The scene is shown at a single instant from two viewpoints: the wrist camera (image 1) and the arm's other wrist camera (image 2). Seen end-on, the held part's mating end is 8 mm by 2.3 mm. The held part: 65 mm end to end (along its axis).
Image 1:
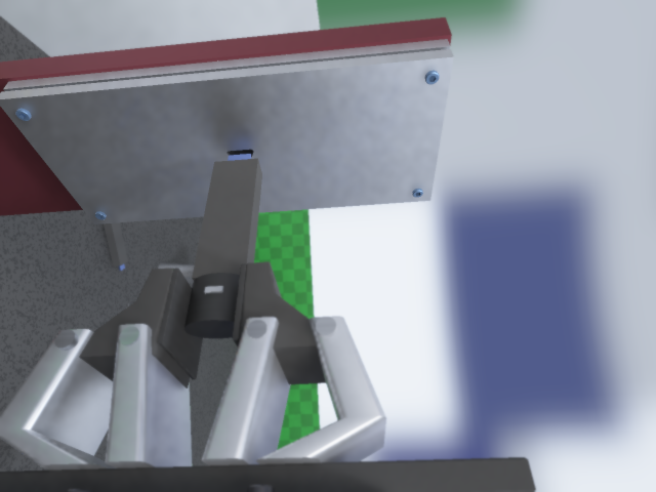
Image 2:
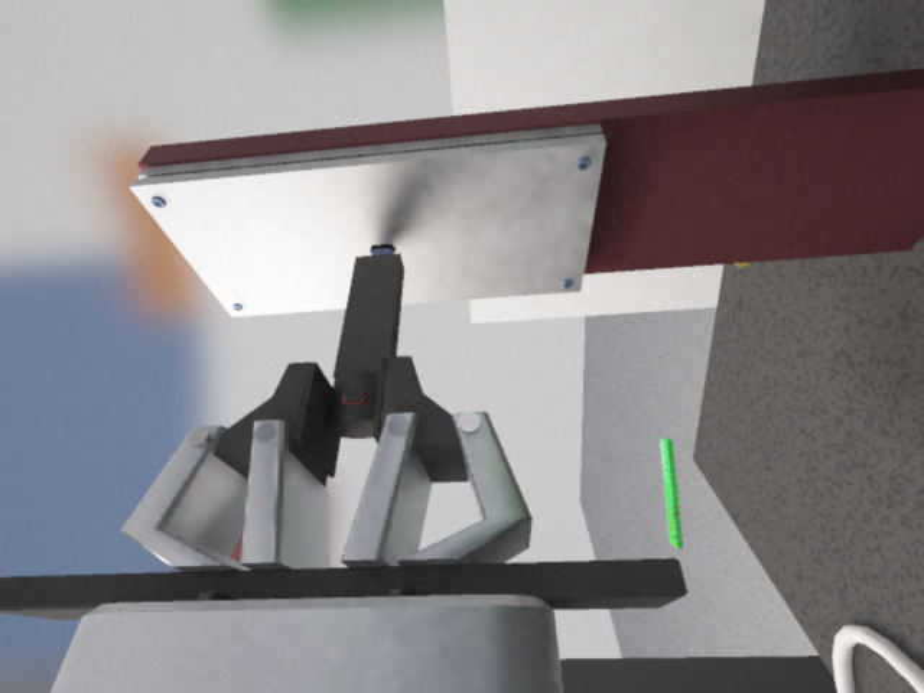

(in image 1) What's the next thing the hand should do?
It's lined up and straight, so guide it straight in.

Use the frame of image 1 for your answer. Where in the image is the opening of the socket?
(240, 154)

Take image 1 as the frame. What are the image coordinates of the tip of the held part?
(240, 157)

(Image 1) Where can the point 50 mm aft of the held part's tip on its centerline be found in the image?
(222, 279)

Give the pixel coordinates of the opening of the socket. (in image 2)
(382, 248)

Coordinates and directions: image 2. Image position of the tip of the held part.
(382, 251)

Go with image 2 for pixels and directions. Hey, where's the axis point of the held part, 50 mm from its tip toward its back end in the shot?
(364, 378)

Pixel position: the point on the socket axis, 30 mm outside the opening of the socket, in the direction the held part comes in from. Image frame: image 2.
(372, 317)

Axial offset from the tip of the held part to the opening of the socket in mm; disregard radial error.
1.4 mm

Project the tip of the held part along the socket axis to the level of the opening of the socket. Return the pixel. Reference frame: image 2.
(382, 248)

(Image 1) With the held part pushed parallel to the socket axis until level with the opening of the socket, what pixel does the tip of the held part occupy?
(240, 154)
